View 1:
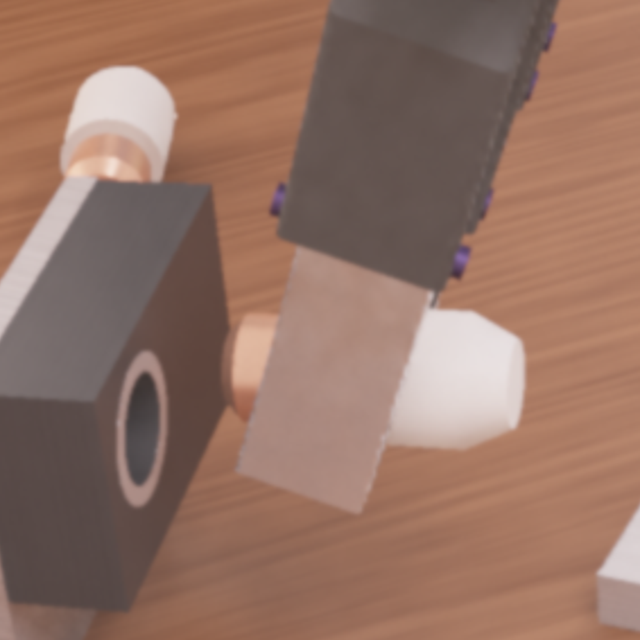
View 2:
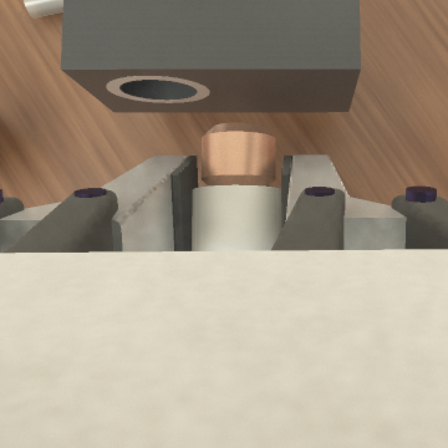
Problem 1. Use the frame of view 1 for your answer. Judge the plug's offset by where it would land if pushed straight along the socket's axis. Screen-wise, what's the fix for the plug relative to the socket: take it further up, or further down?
Take it further down on the screen.
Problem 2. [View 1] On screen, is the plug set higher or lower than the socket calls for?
higher
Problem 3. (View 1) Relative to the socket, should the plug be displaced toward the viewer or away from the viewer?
Toward the viewer
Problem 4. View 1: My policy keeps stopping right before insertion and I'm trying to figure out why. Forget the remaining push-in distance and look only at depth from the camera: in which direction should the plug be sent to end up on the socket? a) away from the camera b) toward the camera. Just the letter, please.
b
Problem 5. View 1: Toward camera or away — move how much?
14.8 mm toward the camera.
